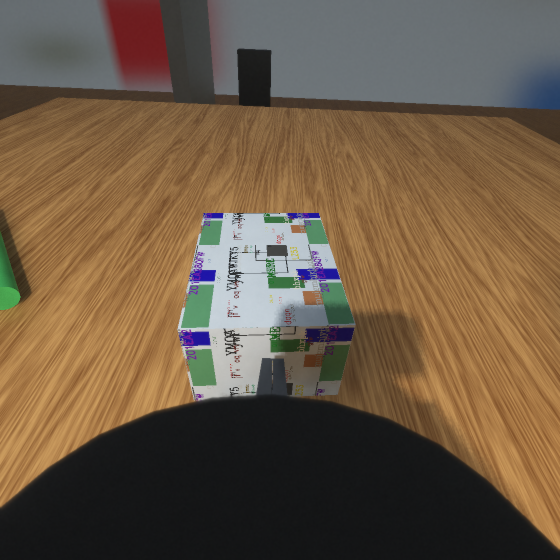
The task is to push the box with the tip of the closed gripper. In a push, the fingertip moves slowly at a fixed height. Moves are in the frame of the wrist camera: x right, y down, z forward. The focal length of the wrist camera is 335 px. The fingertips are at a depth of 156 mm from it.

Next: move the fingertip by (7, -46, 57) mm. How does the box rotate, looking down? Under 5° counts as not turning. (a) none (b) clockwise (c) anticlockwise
c

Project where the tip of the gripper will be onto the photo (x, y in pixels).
(286, 280)

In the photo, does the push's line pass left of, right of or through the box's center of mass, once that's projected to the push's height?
Right of it

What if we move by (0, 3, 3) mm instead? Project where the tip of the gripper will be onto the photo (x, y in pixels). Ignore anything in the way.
(272, 384)

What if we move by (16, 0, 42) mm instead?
(301, 358)
